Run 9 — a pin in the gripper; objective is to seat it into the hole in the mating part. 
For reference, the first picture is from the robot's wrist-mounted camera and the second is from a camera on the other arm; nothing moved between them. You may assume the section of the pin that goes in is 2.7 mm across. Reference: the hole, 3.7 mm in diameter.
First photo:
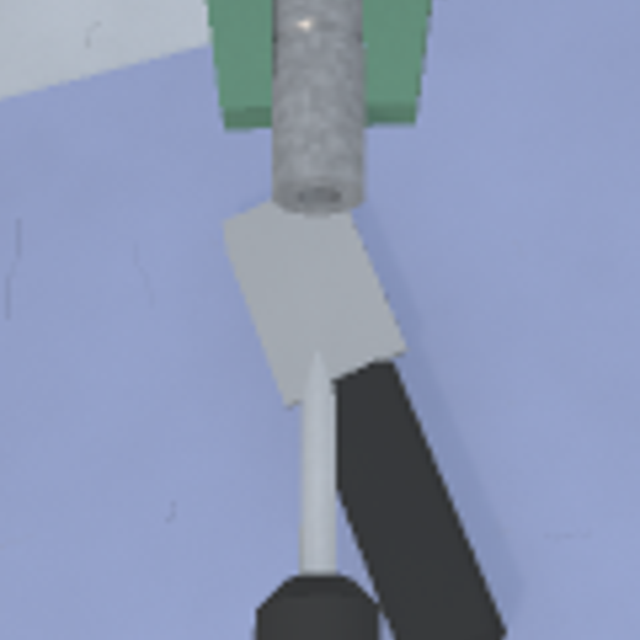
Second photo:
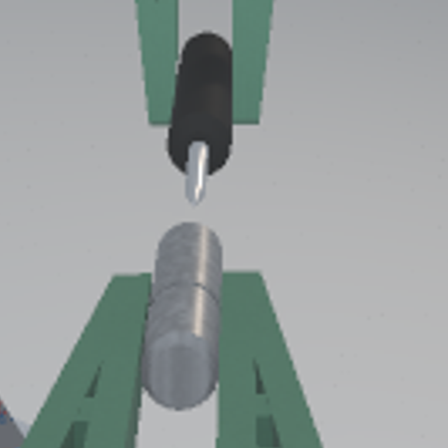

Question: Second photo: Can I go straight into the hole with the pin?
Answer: Yes. It's lined up and straight, so slide it straight in.
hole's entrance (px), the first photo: (319, 196)
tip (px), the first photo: (318, 349)
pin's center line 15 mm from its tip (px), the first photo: (318, 544)
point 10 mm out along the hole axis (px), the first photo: (318, 314)
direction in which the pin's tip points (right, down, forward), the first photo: [-0.04, -0.87, 0.49]
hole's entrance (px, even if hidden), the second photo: (189, 255)
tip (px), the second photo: (193, 204)
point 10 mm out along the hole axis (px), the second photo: (193, 216)
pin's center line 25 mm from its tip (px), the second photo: (200, 130)
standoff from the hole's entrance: 12.9 mm
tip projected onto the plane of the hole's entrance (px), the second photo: (189, 254)
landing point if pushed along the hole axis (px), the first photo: (318, 195)

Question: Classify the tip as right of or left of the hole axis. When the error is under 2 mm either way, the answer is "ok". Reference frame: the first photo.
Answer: ok
